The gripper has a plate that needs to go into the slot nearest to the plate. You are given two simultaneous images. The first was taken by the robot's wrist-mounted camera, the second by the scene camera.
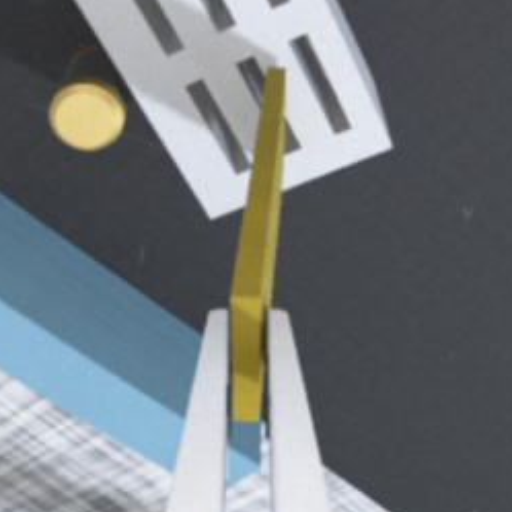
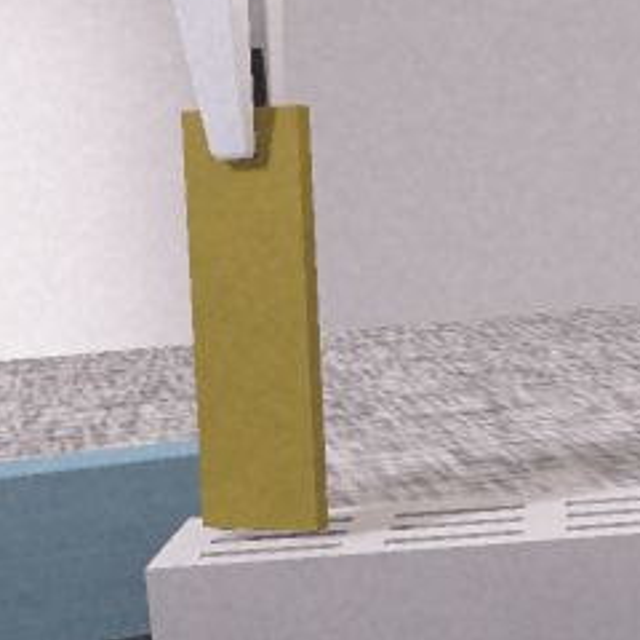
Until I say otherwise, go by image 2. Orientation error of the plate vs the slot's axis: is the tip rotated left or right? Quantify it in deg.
3° left
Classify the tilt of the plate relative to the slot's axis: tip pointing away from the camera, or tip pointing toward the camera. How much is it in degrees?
3° toward
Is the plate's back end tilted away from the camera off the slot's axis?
Yes
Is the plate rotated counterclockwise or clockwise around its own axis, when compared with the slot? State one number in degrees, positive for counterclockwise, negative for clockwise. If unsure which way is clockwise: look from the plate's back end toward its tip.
-26
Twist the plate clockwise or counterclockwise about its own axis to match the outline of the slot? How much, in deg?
26° counterclockwise
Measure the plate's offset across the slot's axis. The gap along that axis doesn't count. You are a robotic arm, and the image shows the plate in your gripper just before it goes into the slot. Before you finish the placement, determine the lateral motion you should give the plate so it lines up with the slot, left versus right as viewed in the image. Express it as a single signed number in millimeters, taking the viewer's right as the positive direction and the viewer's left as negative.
+2.8 mm
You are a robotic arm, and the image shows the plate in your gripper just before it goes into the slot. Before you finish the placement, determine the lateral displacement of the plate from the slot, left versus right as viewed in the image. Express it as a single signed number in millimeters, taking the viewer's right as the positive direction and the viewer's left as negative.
-2.8 mm
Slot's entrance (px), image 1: (269, 107)
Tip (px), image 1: (275, 118)
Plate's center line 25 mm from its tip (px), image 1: (269, 166)
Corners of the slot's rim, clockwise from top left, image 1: (235, 63), (253, 55), (302, 148), (284, 155)
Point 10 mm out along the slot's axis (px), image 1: (270, 124)
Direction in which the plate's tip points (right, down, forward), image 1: [0.08, -0.63, 0.77]
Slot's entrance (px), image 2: (279, 536)
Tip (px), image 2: (265, 528)
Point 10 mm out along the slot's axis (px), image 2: (275, 492)
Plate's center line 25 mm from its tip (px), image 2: (260, 416)
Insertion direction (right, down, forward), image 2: [0.06, 0.98, 0.19]
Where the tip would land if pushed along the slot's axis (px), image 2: (266, 537)
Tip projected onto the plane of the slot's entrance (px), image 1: (275, 115)
